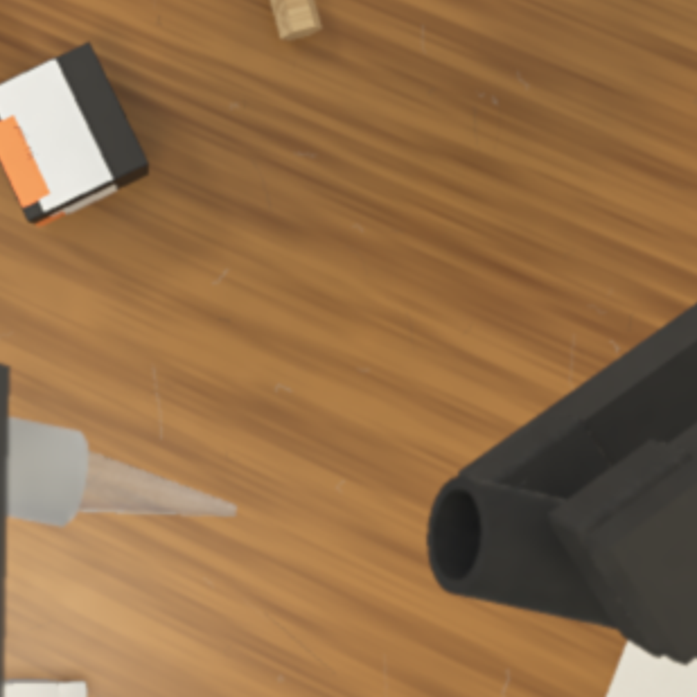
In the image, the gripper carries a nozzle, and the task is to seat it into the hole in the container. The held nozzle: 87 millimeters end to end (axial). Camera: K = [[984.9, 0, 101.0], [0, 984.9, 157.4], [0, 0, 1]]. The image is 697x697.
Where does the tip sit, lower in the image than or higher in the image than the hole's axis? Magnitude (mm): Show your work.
Tip at (234, 510), hole at (456, 533)
Gap along the axis ≈ 32.8 mm
Pushed straight in, it lands at (443, 556)
Its miss has a component of 24.7 px down in the image
Scale that way ≈ 7.19 px/mm
Offset = 24.7 / 7.19 = 3.4 mm
Final answer: Lower, 3.4 mm

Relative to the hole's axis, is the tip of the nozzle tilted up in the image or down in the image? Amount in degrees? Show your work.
Tip at (234, 510)
30 mm back along its center line: (31, 470)
If it were straight, that would be at (31, 466)
The difference has a component of 4.2 px down in the image
At about 7.58 px/mm, that's 4.2 / 7.58 = 0.6 mm
Its rear end leans asin(0.6 / 30) = 1° that way, so its tip points up in the image
Final answer: Up, 1°

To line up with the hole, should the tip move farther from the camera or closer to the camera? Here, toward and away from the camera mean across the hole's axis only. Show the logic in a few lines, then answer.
Tip at (234, 510), hole at (456, 533)
Gap along the axis ≈ 32.8 mm
Pushed straight in, it lands at (443, 556)
Its miss has a component of 10.9 px farther from the camera
Scale that way ≈ 3.72 px/mm
Offset = 10.9 / 3.72 = 2.9 mm
Final answer: Closer
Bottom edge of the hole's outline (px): (451, 580)
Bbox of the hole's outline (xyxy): [433, 488, 481, 580]
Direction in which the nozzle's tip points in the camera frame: [0.96, 0.24, 0.16]
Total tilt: 2°
